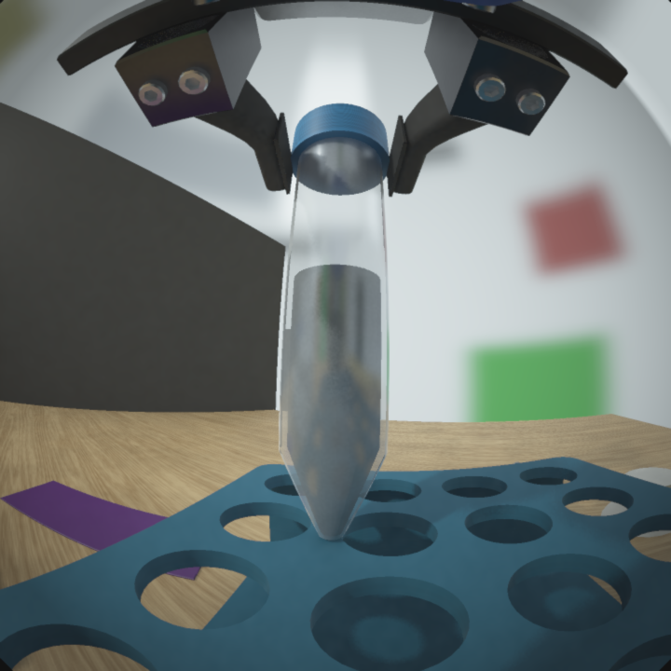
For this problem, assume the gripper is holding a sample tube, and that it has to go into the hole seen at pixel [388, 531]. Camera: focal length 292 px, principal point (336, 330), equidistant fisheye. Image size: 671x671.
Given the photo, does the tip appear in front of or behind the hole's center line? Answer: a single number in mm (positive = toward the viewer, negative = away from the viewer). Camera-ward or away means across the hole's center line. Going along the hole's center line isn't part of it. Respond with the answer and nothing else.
4.7

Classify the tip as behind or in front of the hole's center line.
In front

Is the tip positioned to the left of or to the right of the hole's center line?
Left

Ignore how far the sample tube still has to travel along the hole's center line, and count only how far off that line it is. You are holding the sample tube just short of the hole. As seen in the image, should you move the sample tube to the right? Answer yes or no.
Yes

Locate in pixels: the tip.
(331, 534)

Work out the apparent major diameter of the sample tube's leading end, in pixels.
25

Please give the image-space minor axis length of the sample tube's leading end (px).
11

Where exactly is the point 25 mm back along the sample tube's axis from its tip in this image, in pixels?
(333, 436)

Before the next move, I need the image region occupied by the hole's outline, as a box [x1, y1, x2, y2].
[339, 512, 437, 556]

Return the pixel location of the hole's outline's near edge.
(392, 556)

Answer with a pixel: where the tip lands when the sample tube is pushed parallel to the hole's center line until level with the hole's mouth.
(331, 538)

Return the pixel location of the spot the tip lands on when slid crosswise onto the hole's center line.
(389, 527)

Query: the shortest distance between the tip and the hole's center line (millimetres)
14.8
